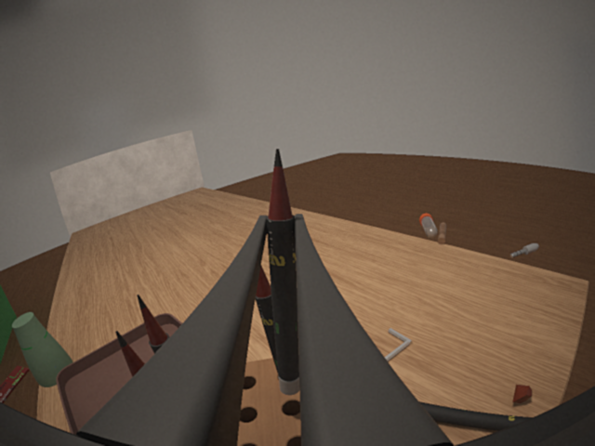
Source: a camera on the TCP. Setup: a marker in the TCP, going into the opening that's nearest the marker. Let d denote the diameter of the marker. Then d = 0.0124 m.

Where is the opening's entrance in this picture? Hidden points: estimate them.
(291, 407)

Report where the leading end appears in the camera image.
(290, 388)

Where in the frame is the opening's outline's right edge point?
(301, 404)

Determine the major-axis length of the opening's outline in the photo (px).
21 px

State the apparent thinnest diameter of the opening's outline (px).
16 px

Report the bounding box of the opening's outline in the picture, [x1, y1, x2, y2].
[281, 399, 302, 415]

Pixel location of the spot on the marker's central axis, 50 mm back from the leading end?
(286, 323)

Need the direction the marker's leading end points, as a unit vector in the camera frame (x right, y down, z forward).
[0.03, 0.95, 0.30]

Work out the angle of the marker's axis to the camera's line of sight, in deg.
41.3°

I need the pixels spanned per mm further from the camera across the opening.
1.2

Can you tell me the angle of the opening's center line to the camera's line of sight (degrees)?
36.6°

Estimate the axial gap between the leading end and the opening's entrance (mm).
24.0 mm

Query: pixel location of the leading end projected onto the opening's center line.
(284, 385)

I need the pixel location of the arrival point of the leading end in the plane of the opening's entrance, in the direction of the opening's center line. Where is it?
(296, 410)

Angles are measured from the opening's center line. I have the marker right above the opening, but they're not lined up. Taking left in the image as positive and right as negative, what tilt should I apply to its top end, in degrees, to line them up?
8.2°

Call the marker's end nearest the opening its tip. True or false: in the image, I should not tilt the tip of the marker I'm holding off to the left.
True

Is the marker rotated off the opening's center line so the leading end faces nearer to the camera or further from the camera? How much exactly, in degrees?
Nearer, 0.5°

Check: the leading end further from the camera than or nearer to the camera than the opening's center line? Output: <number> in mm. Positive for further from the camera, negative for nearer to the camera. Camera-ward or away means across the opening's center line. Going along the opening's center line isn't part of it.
-3.7
